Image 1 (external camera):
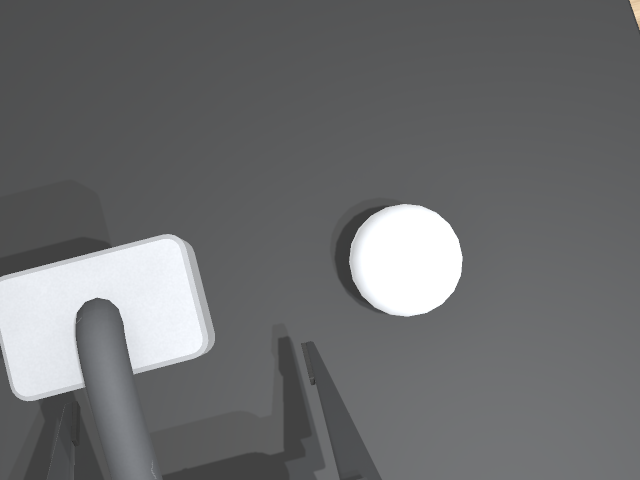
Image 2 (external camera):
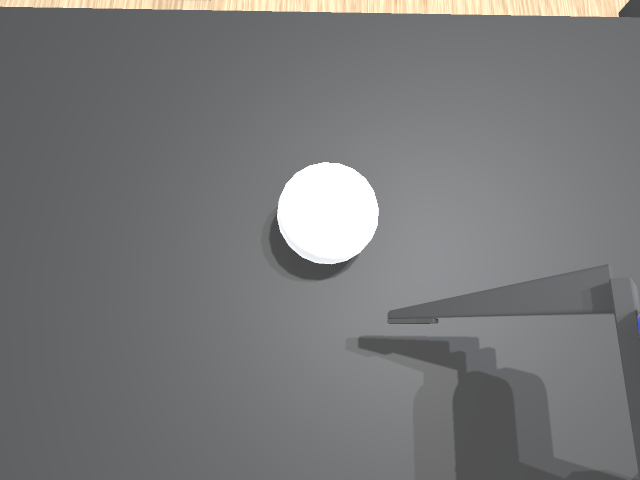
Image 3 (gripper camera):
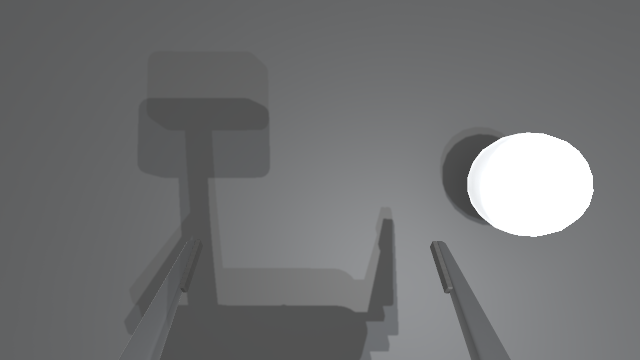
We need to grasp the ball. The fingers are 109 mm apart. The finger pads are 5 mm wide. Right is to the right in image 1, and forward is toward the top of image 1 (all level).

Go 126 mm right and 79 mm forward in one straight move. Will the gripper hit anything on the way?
Yes
